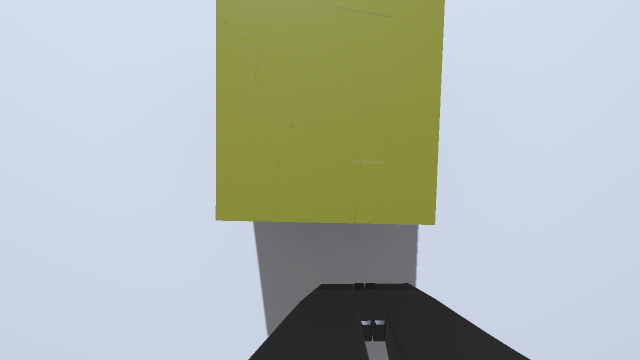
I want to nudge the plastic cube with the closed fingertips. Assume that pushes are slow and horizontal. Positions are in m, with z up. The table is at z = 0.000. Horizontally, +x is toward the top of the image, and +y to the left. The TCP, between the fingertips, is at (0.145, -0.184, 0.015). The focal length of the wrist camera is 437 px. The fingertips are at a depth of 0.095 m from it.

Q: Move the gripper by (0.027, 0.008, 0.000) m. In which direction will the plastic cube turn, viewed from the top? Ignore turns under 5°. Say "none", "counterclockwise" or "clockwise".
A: none
